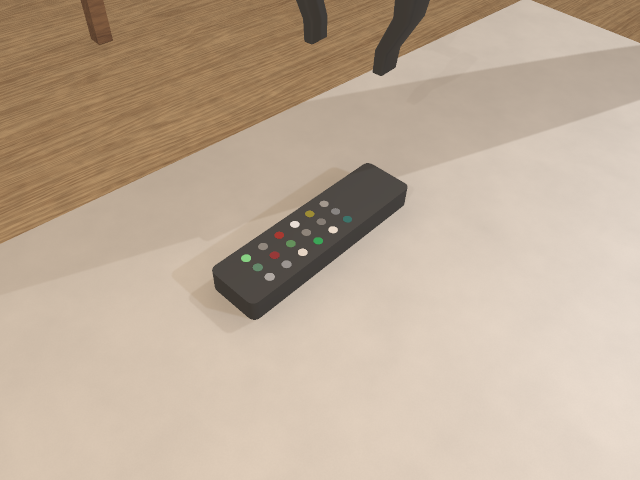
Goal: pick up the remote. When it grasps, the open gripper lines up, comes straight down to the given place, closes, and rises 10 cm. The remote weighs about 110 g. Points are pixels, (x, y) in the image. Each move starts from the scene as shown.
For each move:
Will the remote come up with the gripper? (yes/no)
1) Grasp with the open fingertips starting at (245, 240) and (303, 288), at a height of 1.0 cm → yes
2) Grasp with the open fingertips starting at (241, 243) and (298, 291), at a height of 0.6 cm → yes
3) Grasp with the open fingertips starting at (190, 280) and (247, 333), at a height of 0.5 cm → no
